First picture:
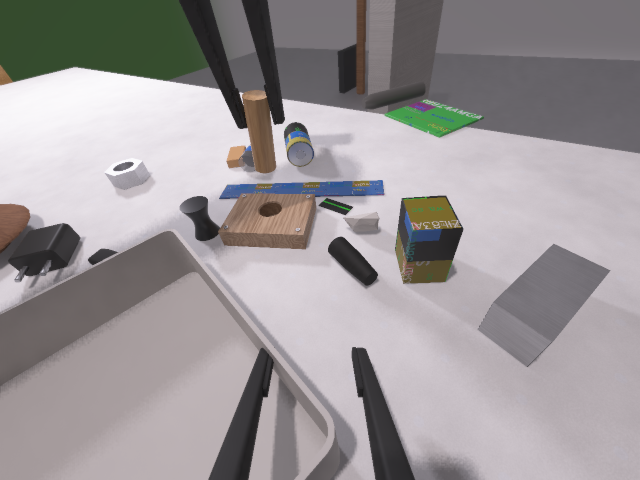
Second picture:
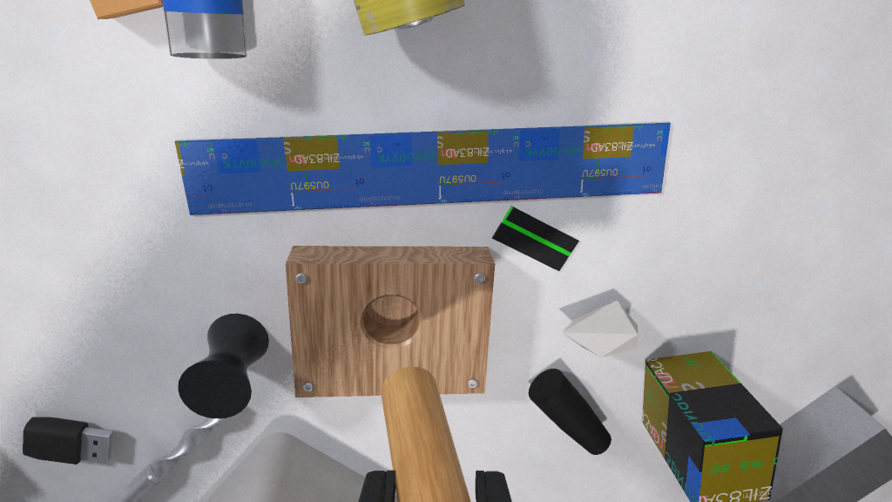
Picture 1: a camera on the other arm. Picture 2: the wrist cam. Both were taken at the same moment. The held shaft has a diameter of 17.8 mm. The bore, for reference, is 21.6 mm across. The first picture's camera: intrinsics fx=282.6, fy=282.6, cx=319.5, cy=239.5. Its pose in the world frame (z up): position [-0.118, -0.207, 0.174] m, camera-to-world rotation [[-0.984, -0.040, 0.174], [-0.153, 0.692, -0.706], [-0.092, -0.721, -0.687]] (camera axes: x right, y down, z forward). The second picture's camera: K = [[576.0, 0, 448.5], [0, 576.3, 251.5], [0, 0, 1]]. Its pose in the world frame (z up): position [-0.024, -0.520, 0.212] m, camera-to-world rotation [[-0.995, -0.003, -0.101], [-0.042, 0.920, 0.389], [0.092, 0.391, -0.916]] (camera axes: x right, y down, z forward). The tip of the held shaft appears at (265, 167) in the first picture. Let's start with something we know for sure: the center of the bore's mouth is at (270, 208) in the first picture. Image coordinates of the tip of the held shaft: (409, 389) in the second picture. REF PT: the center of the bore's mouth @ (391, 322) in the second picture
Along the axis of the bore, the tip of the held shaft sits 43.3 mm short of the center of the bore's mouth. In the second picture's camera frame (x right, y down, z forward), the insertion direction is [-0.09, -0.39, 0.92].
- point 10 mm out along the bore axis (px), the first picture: (268, 200)
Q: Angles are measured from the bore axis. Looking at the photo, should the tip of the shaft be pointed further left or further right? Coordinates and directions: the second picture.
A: It should be pointed further right.
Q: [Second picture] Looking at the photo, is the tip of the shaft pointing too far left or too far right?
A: It's pointing too far left.
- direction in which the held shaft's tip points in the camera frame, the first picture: [-0.01, 0.67, 0.74]
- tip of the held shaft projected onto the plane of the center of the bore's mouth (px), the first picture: (276, 208)
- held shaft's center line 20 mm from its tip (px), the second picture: (419, 434)
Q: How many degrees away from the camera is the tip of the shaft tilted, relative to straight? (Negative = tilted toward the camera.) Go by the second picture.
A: -3°
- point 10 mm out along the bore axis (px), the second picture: (391, 335)
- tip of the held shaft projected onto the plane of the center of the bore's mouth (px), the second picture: (405, 321)
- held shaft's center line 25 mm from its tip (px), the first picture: (261, 139)
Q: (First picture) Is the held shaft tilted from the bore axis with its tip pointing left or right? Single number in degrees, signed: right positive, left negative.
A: -5
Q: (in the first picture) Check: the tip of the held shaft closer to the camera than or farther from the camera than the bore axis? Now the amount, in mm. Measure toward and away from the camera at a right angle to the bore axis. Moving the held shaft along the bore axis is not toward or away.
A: 2 mm closer
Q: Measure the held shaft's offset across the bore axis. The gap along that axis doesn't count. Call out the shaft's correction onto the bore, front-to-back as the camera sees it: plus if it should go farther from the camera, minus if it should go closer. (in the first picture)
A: +2 mm
